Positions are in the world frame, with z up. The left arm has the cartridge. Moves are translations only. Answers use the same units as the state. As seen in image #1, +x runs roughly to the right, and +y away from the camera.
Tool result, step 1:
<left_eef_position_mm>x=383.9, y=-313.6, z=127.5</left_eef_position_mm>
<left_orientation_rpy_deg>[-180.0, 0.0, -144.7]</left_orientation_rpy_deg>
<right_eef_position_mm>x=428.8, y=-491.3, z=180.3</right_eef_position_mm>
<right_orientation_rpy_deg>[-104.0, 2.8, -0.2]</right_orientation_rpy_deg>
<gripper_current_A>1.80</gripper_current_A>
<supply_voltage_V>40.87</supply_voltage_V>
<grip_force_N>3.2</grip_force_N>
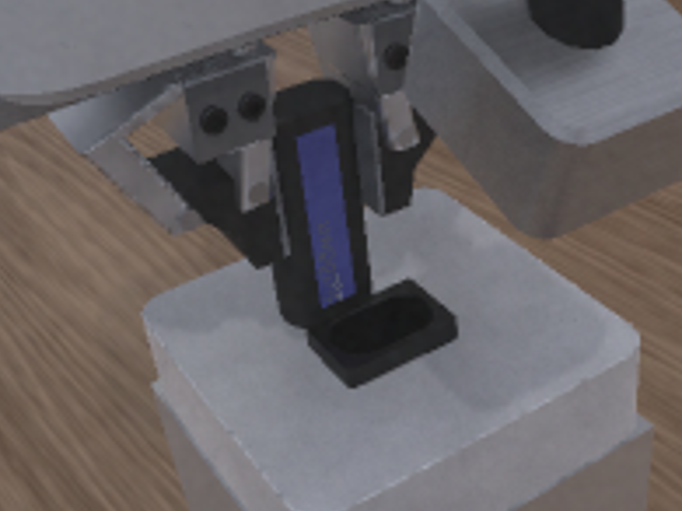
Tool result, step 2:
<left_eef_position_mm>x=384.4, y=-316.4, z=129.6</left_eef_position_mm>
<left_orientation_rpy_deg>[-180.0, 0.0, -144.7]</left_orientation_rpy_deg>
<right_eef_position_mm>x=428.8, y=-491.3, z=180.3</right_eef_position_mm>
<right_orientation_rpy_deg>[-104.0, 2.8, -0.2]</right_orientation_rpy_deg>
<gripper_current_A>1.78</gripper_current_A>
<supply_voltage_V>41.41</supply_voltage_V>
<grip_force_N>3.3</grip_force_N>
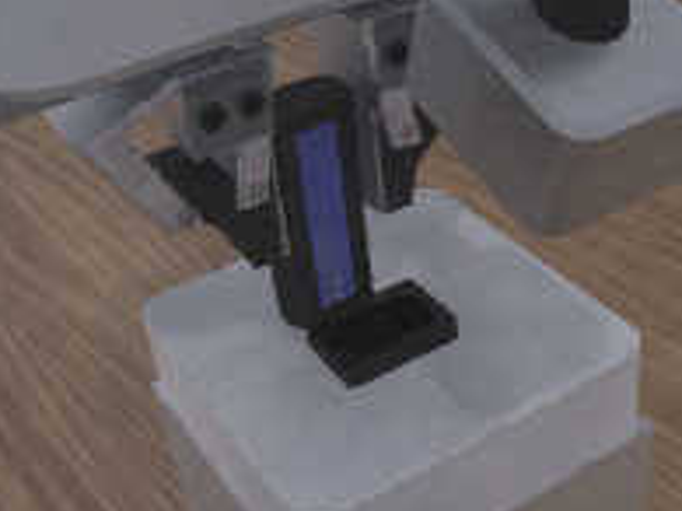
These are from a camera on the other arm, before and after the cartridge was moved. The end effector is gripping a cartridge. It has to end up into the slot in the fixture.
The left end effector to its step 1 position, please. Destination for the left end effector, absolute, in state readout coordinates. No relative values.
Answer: x=383.9, y=-313.6, z=127.5
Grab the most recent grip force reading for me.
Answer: 3.3 N
